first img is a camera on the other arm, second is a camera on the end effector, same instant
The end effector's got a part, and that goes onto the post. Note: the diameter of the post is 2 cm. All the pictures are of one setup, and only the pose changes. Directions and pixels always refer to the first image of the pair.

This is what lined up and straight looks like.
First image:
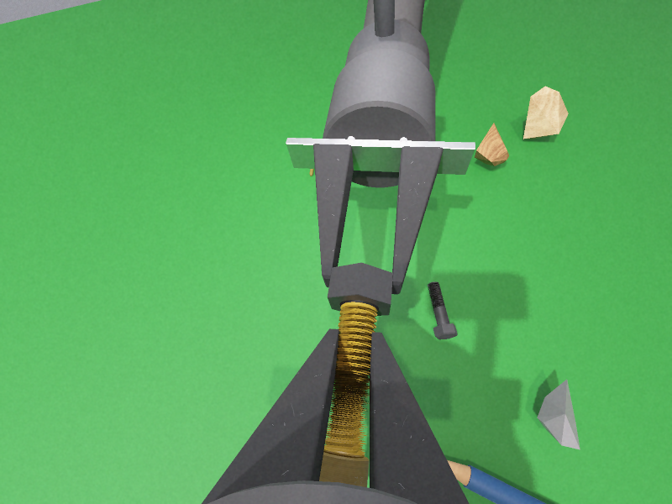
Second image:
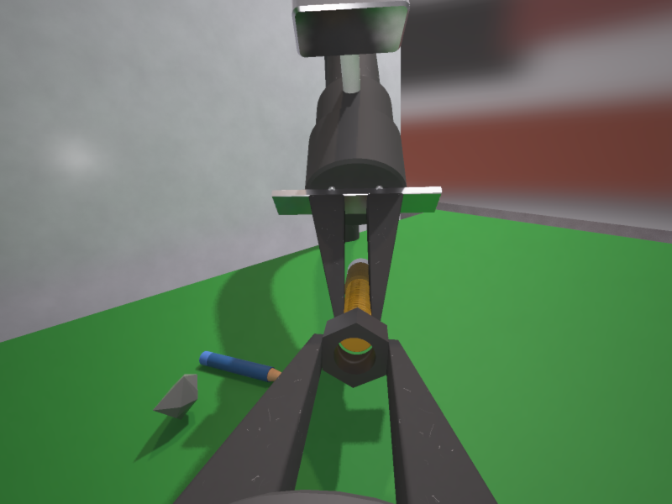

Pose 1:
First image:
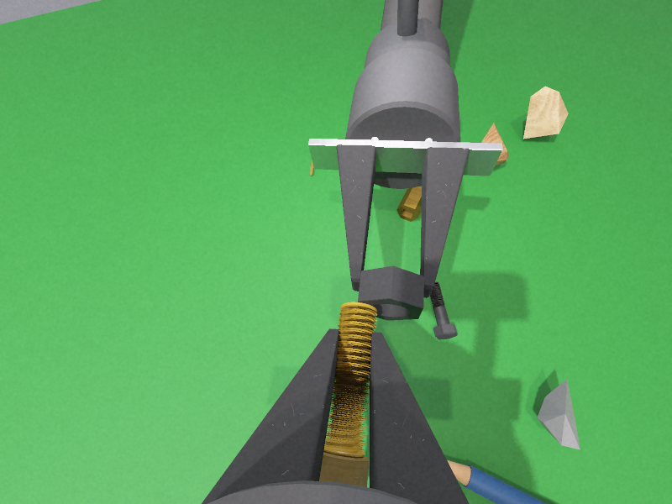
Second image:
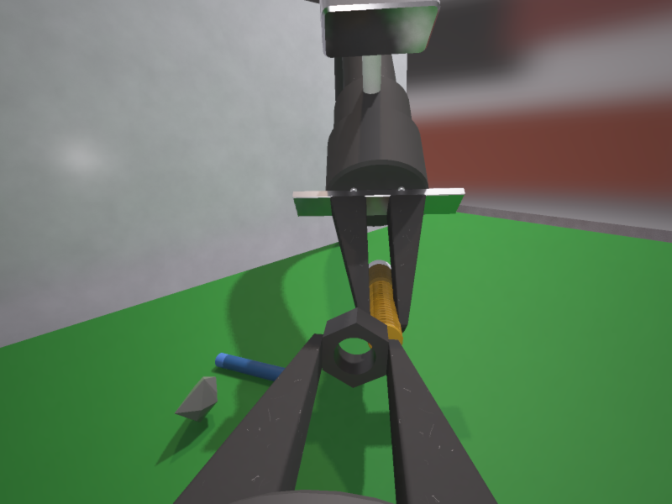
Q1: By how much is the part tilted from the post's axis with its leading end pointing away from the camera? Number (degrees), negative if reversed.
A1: 0
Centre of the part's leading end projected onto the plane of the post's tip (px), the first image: [389, 311]
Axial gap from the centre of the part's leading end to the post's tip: 0.2 mm

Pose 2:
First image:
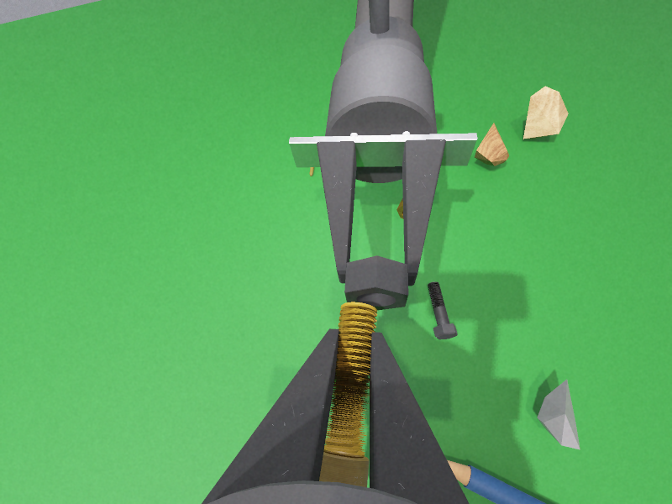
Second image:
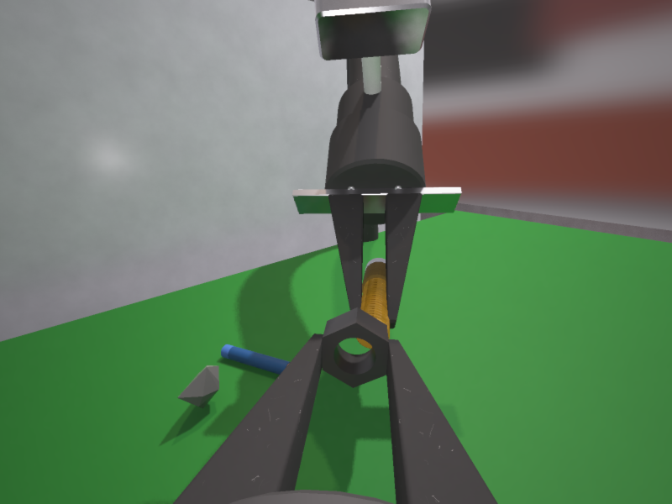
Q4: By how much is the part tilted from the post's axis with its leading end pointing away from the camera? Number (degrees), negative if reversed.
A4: 0
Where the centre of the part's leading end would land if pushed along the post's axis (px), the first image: [375, 309]
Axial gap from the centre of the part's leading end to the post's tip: 5.3 mm
